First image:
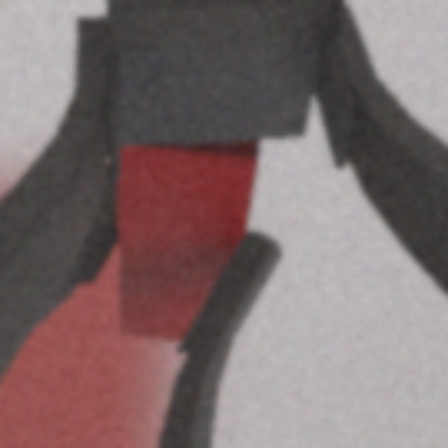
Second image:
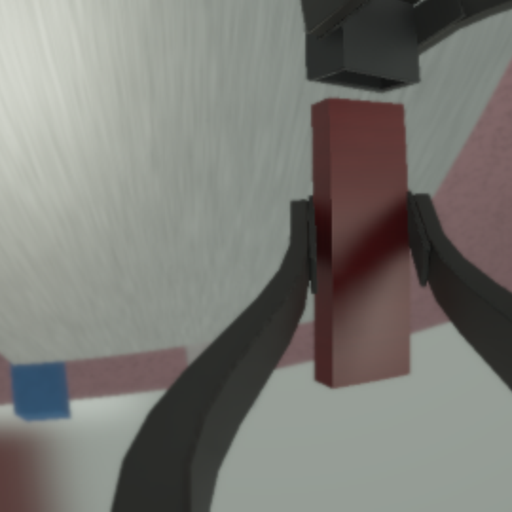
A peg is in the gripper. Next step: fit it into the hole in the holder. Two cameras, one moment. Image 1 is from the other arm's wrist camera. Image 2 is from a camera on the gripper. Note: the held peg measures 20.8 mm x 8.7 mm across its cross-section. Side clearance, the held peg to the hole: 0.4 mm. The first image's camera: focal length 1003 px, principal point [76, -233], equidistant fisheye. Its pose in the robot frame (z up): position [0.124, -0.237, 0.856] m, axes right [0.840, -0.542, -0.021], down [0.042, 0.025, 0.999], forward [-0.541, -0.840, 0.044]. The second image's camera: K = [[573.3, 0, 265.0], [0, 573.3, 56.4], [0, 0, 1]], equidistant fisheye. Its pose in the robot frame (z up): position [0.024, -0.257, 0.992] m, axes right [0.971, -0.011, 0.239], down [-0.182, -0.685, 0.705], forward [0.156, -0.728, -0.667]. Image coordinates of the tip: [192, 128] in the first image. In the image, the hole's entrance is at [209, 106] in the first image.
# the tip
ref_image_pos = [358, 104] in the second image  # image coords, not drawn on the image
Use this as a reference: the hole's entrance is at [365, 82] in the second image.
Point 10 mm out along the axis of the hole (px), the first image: [206, 147]
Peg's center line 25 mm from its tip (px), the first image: [185, 218]
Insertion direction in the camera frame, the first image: [-0.04, -0.85, -0.53]
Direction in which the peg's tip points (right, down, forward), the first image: [-0.04, -0.85, -0.53]
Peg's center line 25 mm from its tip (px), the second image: [361, 210]
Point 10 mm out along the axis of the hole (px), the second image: [367, 122]
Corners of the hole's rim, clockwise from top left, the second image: [318, 80], [345, 71], [409, 83], [382, 91]
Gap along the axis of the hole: 6 mm
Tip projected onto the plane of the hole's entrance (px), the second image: [357, 81]
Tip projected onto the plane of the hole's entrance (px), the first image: [193, 105]
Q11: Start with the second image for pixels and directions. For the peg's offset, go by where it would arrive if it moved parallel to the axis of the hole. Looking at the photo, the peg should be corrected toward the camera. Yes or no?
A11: No
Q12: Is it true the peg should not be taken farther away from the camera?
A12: No
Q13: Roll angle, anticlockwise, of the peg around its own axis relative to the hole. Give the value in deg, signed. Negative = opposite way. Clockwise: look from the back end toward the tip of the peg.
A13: +11
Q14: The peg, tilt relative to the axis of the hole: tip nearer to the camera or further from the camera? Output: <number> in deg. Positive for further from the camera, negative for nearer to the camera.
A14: 0
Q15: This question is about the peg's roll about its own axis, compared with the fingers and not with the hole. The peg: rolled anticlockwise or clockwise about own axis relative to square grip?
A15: Clockwise
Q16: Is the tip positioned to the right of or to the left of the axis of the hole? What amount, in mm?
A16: Left, 2 mm
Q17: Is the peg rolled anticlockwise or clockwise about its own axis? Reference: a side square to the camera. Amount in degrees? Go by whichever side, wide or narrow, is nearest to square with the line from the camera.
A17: Clockwise, 32 degrees
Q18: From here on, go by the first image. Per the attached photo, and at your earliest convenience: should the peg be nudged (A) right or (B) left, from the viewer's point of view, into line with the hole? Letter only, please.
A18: A
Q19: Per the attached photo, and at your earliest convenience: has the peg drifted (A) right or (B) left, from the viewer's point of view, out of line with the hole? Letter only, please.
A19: B
